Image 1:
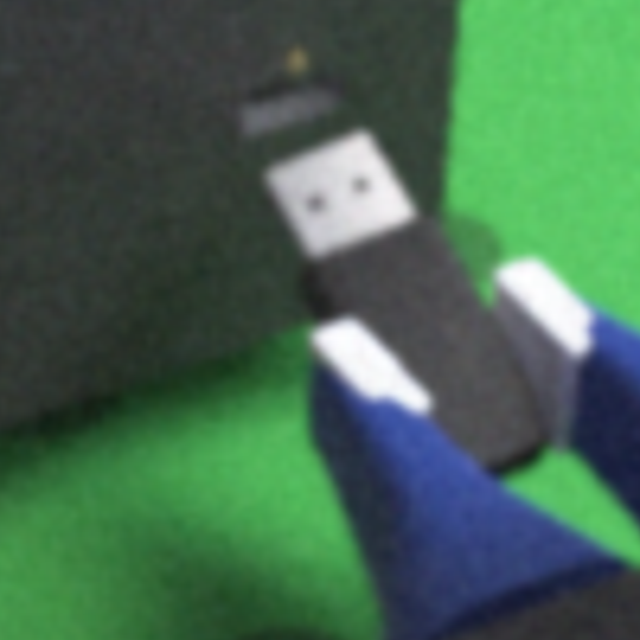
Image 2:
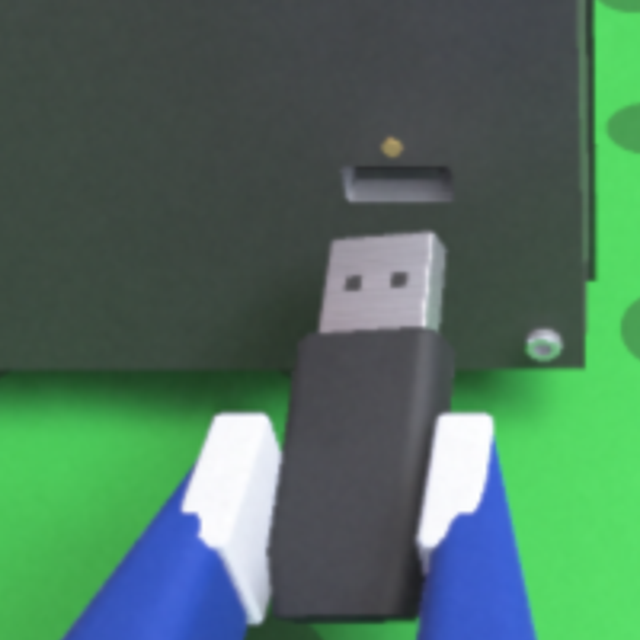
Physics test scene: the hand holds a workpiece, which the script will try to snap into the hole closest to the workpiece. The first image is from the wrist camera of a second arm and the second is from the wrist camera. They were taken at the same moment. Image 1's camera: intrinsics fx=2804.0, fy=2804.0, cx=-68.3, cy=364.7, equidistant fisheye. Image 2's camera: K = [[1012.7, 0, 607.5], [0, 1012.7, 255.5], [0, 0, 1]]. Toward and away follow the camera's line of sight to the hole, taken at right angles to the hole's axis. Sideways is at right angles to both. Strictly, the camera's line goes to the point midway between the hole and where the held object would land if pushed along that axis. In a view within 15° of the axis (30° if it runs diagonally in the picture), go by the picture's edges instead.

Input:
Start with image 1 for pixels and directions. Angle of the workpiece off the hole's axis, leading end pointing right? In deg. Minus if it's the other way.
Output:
13

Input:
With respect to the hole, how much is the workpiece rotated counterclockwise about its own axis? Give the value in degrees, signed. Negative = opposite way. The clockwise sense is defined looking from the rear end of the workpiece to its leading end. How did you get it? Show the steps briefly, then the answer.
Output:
Across its leading end, its midline runs from (262, 182) to (363, 141)
Matched to the hole, that would run from (264, 177) to (362, 147)
So it's rolled about 11° counterclockwise
=> 11

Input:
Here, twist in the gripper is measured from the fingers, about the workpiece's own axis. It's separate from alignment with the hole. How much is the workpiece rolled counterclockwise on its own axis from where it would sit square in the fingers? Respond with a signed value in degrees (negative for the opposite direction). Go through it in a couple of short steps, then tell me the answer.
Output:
Across its leading end, its midline runs from (262, 182) to (363, 141)
Square in the fingers, that would run from (264, 177) to (362, 147)
So it's rolled about 11° counterclockwise
=> 11

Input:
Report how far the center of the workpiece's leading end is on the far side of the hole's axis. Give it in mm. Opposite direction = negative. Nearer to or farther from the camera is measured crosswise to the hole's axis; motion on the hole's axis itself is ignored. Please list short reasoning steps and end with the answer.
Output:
Image 1: leading end at (313, 162), hole at (294, 101)
Image 2: leading end at (389, 244), hole at (398, 184)
Let g be the gap along the axis, d the offset away from image 1's camera, and s the offset to the right in image 1
s ≈ -3.1 mm
In image 1 it looks 6.0 mm out along the axis: 0.71 g + 0.7 d + 0.01 s = 6.0
In image 2 it looks 0.6 mm across the axis (right is positive): 0.82 d + 0.57 s = 0.6
Solving: g = 5.6 mm, d = 2.9 mm
=> 2.9

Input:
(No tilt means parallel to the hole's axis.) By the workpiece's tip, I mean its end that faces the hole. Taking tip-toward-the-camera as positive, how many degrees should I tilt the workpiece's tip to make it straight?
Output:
-17 degrees

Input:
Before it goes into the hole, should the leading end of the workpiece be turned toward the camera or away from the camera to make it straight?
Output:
away
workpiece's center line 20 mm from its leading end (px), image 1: (400, 314)
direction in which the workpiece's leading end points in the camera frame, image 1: [-0.39, -0.81, 0.44]
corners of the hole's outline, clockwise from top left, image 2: (340, 167), (450, 167), (455, 201), (348, 201)
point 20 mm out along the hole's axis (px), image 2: (368, 309)
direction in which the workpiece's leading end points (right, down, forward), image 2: [0.01, -0.89, 0.45]
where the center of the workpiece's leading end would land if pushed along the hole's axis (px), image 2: (397, 211)
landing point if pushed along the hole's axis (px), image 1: (286, 134)
